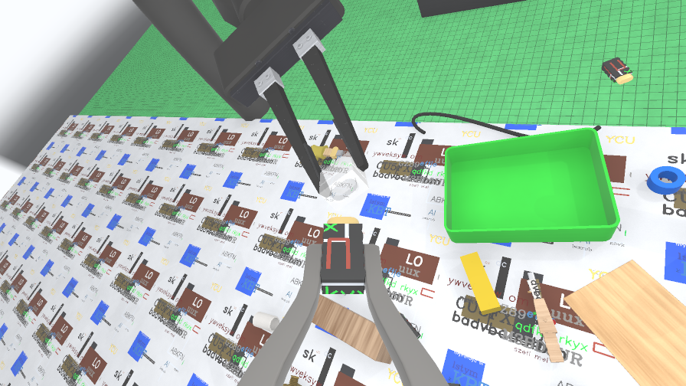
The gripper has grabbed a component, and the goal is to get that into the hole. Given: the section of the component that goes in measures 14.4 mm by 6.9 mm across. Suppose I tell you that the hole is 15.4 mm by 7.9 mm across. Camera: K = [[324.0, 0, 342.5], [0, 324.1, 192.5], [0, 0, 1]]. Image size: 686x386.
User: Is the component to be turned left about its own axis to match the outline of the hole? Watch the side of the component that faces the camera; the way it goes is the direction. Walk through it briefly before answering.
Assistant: Across its tip, its midline runs from (327, 222) to (358, 222)
Matched to the hole, that would run from (331, 229) to (354, 215)
So it's rolled about 39° right
=> Yes
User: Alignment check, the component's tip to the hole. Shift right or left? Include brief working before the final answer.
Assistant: Tip at (342, 222), hole at (344, 191)
Gap along the axis ≈ 27.6 mm
Pushed straight in, it lands at (340, 190)
Its miss has a component of 3.8 px left
Scale that way ≈ 1.93 px/mm
Offset = 3.8 / 1.93 = 2.0 mm
=> Right
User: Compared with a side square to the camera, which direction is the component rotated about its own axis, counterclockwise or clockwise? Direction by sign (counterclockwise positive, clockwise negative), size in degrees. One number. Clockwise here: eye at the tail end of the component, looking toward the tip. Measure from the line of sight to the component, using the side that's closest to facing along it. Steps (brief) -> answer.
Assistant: Across its tip, its midline runs from (327, 222) to (358, 222)
Square to the camera, that would run from (327, 222) to (358, 222)
So it's rolled about 0°
=> 0
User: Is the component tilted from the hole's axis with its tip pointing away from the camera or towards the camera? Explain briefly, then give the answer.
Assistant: Tip at (342, 222)
30 mm back along its center line: (342, 277)
If it were straight, that would be at (347, 271)
The difference has a component of 6.7 px away from the camera
At about 1.96 px/mm, that's 6.7 / 1.96 = 3.4 mm
Its tail end leans asin(3.4 / 30) = 7° that way, so its tip points towards the camera
=> Towards
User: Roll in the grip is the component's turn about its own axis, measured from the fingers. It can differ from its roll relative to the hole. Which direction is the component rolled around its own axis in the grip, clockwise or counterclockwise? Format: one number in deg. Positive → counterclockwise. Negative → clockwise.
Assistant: 0
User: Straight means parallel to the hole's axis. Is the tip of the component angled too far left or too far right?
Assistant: Too far right
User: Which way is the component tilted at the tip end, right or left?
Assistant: Right
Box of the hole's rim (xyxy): [330, 180, 357, 201]
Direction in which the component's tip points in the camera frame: [0.00, -0.62, 0.79]
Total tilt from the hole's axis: 7°
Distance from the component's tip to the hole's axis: 2.0 mm
